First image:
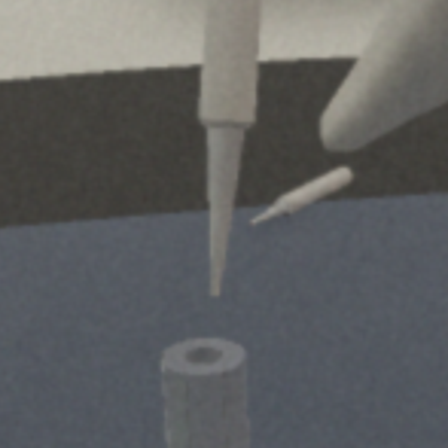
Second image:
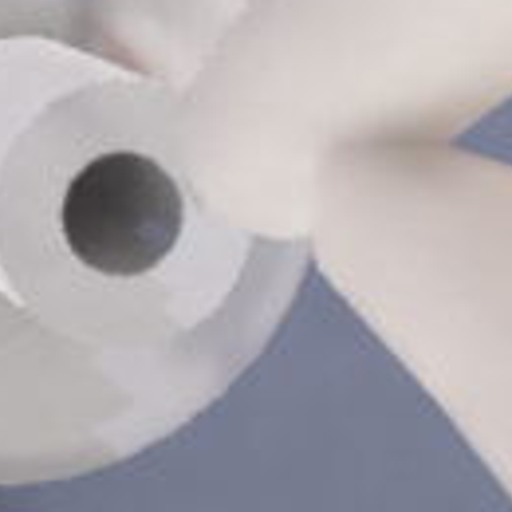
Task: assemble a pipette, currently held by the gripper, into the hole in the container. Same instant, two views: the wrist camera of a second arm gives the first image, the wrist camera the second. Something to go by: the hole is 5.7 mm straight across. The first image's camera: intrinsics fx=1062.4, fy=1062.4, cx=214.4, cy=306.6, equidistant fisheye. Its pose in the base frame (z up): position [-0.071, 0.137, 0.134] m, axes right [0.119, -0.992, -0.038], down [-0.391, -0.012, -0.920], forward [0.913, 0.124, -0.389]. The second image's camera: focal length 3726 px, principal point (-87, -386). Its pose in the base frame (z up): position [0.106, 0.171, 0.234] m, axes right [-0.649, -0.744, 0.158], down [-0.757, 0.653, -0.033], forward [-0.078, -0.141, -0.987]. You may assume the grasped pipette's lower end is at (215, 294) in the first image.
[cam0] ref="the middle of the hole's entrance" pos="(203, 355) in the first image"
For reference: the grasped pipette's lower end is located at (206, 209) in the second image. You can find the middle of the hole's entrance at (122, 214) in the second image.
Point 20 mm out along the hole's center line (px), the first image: (197, 224)

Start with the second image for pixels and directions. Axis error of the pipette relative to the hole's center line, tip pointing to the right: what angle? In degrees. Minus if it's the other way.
7

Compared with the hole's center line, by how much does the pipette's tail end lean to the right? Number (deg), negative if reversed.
-7
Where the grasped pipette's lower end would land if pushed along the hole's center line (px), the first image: (218, 356)
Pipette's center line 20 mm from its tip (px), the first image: (224, 152)
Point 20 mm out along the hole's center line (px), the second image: (229, 276)
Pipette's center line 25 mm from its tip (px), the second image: (284, 130)

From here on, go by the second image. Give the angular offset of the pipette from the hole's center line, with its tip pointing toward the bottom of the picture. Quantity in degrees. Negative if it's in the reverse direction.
14

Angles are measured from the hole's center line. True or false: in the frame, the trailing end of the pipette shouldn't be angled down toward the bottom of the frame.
False

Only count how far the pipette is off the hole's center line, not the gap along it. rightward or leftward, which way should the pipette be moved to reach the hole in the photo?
leftward
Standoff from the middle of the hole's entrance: 9.6 mm
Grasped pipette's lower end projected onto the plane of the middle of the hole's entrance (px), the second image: (156, 182)

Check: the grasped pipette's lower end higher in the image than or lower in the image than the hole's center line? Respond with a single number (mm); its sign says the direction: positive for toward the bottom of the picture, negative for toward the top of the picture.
-1.4

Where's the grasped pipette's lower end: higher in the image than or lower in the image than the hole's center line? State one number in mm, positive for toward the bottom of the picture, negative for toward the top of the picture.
-1.4
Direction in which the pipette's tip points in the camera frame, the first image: [-0.06, 0.99, 0.15]

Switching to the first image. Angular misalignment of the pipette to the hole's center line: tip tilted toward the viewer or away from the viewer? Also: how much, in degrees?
14° toward
